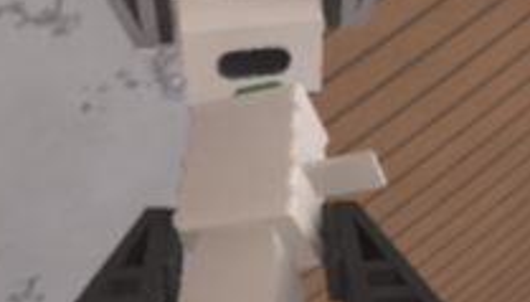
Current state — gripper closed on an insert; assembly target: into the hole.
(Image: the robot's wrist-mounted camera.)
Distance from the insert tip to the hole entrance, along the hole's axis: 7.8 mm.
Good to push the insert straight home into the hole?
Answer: Not yet. Swing the insert's back end 9.8° right and 2.5° away from the camera, pivoting on its tip. Turn it 19.3° clockwise, as seen from its back end. Shift the insert 1.1 mm away from the camera. Then push it straight in.
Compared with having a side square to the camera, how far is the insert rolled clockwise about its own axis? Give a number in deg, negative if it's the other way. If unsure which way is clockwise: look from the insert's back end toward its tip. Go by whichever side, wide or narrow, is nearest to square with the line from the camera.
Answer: -23.3
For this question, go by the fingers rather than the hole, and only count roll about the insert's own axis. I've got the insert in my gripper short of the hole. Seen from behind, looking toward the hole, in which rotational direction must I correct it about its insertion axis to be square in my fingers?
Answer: Clockwise
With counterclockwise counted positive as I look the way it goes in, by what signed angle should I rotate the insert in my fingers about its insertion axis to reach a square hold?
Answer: -19.7°
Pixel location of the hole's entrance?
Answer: (253,63)
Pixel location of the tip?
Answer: (261,93)
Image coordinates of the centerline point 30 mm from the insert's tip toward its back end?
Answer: (248,251)
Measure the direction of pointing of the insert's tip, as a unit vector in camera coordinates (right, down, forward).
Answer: [0.11, -0.69, 0.72]
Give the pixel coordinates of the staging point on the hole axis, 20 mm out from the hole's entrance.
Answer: (268,158)
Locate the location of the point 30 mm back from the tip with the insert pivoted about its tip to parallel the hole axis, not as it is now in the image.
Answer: (285,253)
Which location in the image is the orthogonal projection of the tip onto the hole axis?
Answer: (259,98)
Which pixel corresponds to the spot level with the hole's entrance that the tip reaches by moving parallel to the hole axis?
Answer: (255,58)
